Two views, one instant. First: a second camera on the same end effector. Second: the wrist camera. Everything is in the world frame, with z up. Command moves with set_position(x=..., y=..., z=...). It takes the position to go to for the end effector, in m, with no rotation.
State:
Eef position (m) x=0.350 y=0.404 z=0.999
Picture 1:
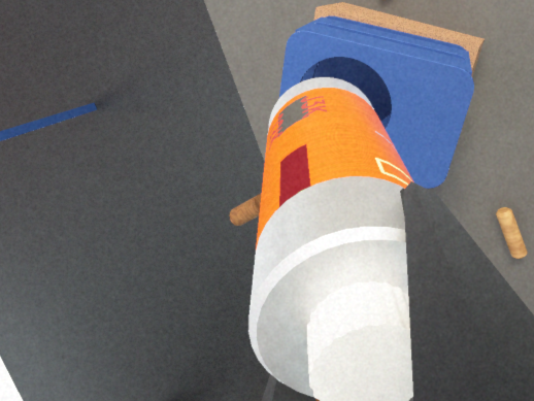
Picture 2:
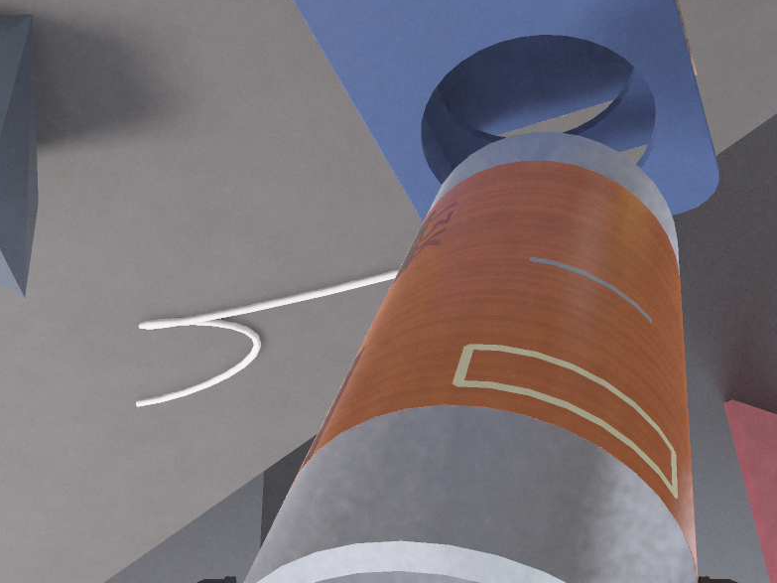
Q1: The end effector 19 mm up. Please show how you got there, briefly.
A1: Now at x=0.350 y=0.404 z=0.999
Move by x=0.000 y=0.000 z=0.019
x: 0.350 + 0.000 = 0.350
y: 0.404 + 0.000 = 0.404
z: 0.999 + 0.019 = 1.018
Answer: set_position(x=0.350, y=0.404, z=1.018)
